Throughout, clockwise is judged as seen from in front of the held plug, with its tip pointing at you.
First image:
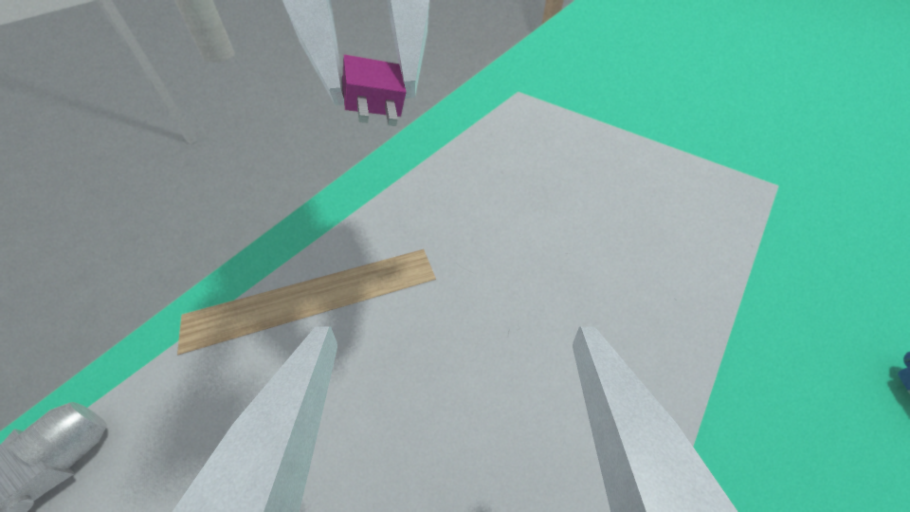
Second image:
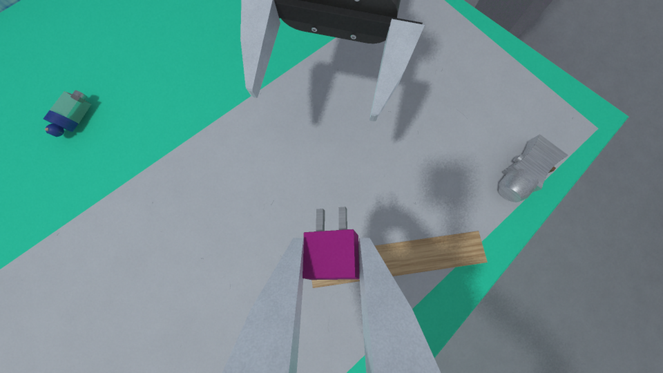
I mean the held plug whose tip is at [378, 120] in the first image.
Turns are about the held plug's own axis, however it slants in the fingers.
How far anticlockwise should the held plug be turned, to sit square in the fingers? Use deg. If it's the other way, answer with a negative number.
15
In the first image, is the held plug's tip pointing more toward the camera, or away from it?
Toward
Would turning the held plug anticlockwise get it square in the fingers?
Yes
